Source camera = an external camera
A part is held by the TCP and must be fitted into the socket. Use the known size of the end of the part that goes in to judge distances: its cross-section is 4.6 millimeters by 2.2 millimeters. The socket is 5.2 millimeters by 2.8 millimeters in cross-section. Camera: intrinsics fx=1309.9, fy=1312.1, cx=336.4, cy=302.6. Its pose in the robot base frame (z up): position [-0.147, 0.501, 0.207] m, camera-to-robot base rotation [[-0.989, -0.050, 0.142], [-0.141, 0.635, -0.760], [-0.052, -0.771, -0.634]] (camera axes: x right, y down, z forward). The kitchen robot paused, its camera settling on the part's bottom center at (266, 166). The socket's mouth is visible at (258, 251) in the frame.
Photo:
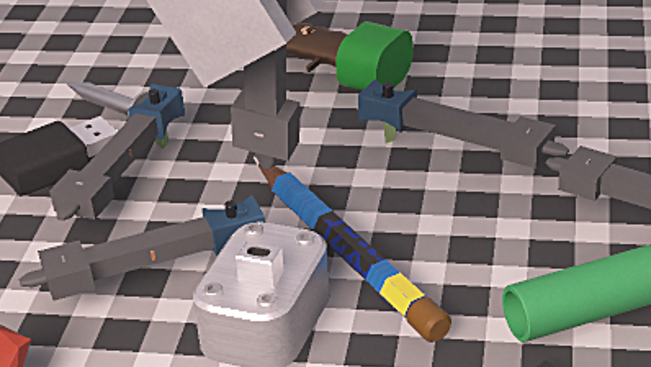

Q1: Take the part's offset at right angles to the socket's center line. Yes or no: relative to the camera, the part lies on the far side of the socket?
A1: No
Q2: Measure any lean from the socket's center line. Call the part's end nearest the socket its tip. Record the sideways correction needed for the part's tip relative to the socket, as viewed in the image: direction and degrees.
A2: Right, 3.8°
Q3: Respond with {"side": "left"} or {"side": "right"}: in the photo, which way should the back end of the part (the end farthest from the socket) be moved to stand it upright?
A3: {"side": "left"}
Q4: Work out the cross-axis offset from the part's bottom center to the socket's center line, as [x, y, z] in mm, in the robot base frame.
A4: [5.6, -6.9, 0.0]
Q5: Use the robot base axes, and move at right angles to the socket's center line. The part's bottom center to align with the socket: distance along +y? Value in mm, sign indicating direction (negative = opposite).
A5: -6.9
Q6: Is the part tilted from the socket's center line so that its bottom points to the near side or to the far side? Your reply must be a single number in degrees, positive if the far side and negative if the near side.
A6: +8.6
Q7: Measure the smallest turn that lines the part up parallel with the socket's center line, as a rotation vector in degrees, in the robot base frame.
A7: [7, 6, 0]
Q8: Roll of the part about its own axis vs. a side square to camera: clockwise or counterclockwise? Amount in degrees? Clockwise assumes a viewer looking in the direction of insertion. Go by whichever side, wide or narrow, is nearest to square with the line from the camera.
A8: Hard to tell from this view: somewhere between 31.0° clockwise and 2.0° counterclockwise. A closer look or another angle would help.
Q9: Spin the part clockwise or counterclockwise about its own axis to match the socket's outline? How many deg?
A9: Hard to tell from this view: probably between 22.0° clockwise and 10.0° counterclockwise. A closer look or another angle would help.
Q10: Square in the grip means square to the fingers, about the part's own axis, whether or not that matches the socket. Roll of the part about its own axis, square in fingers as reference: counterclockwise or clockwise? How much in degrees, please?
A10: Unclear from this view: somewhere between 16.0° clockwise and 16.0° counterclockwise. A closer look or another angle would help.
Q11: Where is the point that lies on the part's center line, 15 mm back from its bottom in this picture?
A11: (265, 111)
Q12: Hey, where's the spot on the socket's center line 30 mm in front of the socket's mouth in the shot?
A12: (246, 141)
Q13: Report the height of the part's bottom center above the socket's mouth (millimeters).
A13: 28.2 mm
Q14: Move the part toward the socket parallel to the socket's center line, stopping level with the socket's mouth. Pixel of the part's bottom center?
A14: (277, 271)
